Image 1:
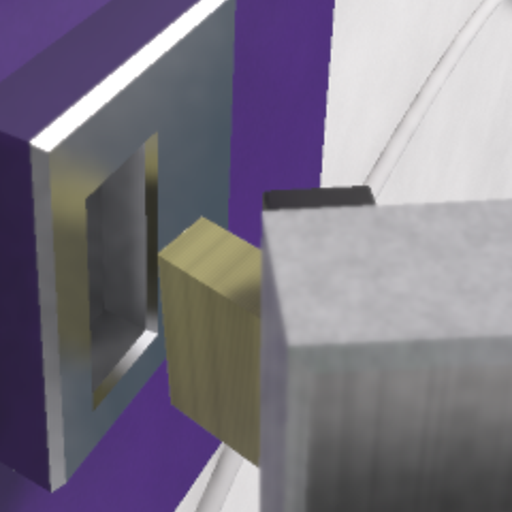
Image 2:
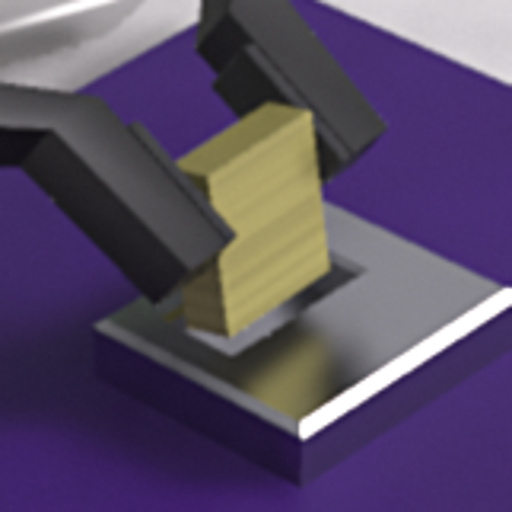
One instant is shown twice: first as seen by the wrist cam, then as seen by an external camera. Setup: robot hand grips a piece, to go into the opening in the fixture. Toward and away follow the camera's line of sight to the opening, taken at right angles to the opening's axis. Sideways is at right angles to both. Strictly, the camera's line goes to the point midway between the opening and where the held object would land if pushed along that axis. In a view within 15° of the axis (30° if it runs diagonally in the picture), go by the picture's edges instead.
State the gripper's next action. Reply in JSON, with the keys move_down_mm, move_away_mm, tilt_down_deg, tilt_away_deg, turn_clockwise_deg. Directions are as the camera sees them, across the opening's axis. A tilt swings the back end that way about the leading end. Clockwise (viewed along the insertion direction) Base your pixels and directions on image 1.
{"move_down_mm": -1.0, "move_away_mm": -7.7, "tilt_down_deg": -7, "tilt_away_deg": 8, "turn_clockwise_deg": 4}
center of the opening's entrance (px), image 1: x=124, y=272
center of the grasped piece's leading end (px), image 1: x=184, y=311
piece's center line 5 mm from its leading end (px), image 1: x=222, y=336
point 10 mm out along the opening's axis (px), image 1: x=213, y=313
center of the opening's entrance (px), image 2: x=265, y=293
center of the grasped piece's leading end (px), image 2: x=258, y=299
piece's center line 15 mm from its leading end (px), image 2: x=245, y=193
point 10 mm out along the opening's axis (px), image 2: x=266, y=229
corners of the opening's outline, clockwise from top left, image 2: x=169, y=317, x=297, y=239, x=359, y=269, x=231, y=350
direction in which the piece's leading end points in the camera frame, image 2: [0.19, 0.89, 0.41]
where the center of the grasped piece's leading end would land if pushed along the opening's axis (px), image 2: x=258, y=327
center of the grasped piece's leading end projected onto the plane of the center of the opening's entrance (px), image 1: x=148, y=294
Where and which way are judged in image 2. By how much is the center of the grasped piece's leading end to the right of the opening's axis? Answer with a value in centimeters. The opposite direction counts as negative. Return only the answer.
-0.08
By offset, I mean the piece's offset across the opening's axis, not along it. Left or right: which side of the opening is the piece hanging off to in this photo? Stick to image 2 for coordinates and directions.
left
